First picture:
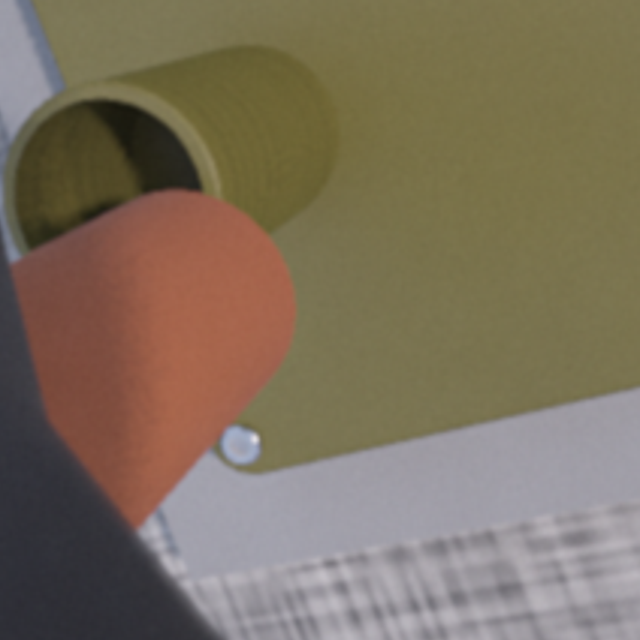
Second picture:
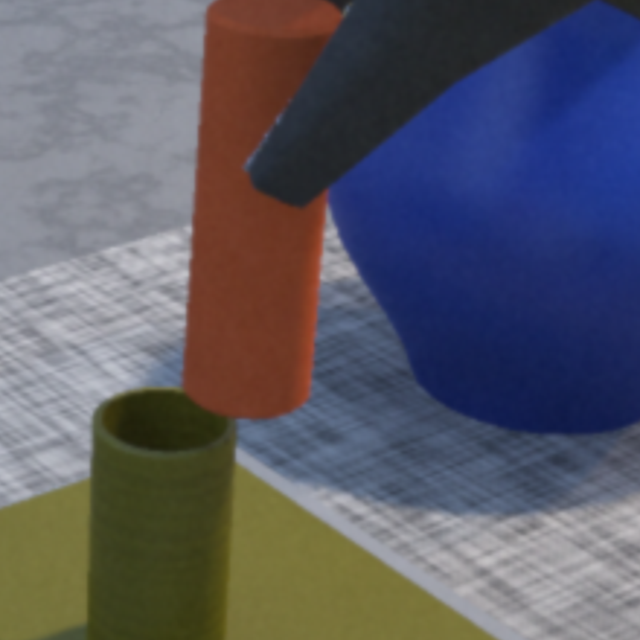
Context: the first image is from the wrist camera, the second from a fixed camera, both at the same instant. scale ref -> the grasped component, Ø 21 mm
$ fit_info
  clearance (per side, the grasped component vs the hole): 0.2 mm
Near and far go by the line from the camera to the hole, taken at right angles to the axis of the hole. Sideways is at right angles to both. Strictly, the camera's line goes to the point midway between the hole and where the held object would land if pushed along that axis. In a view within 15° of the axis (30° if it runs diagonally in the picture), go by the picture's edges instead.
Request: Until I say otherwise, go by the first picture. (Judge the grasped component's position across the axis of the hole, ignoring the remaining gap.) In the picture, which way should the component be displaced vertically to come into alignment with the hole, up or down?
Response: Up

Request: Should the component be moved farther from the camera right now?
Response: Yes

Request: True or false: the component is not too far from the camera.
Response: True

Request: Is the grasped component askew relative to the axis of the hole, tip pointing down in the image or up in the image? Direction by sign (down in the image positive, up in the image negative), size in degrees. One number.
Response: -0.6

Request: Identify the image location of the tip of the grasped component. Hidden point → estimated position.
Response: [186, 300]

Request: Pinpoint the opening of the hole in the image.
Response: [105, 203]

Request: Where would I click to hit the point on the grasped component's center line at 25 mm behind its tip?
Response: [71, 389]

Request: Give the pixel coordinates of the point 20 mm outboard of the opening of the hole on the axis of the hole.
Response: [9, 248]

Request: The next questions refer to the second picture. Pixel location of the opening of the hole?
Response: [164, 419]

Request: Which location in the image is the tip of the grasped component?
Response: [245, 391]

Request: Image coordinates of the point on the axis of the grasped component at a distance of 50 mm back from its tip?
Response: [267, 108]

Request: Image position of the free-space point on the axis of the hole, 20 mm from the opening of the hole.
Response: [168, 313]

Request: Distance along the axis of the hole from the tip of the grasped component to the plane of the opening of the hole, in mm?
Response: 8.0 mm

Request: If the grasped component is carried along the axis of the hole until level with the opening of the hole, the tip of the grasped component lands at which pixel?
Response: [242, 433]

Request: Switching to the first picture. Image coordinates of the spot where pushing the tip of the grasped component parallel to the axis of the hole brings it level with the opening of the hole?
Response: [215, 278]

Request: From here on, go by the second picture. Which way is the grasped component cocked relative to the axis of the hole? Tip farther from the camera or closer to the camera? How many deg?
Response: closer, 0.4°
